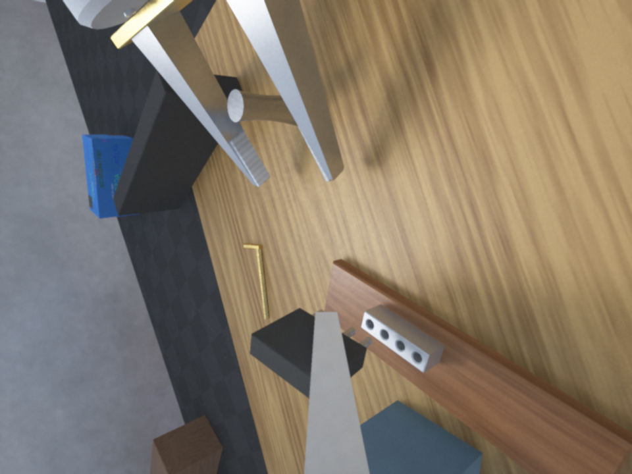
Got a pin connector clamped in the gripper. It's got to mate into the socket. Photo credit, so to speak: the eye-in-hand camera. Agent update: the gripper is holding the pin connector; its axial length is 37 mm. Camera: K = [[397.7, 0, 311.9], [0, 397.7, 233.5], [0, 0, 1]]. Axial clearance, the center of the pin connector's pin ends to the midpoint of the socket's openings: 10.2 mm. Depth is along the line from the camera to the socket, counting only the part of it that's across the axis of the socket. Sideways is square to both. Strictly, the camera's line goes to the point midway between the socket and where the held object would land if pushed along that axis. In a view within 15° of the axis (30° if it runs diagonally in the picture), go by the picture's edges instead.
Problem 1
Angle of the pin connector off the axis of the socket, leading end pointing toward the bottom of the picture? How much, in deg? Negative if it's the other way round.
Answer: -8
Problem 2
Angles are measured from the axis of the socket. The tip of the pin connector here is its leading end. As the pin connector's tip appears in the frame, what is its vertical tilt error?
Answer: Tip tilted up
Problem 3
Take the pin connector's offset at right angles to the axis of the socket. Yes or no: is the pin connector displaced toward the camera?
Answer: No
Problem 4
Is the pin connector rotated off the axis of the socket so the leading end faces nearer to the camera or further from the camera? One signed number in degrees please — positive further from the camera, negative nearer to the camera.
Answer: 6
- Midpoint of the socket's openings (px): (391, 340)
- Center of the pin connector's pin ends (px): (344, 326)
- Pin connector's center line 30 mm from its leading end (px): (295, 359)
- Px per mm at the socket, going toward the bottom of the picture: 2.6
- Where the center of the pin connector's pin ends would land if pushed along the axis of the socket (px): (361, 318)
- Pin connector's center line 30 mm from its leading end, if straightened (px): (286, 350)
